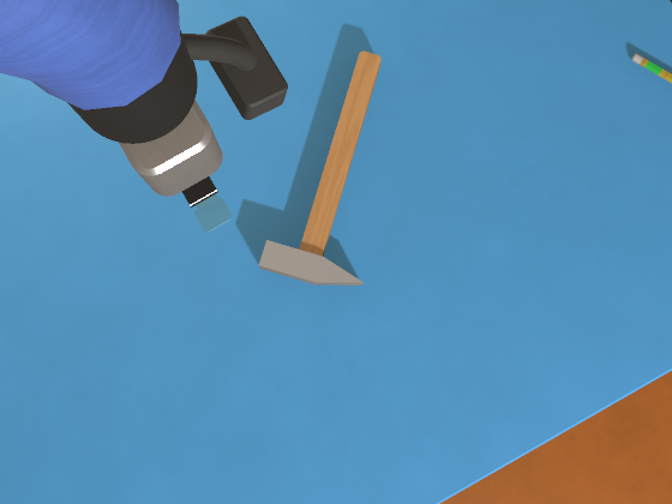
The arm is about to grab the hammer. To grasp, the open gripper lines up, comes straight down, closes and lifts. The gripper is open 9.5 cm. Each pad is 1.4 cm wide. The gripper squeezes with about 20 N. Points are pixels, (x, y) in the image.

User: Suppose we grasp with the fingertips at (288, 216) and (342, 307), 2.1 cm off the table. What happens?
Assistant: It's held firmly, and lifts cleanly.
